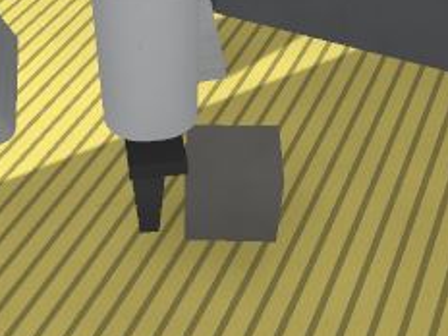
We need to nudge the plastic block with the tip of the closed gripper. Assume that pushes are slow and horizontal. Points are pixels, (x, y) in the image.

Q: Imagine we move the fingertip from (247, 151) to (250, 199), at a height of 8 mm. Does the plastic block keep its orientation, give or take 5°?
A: No.
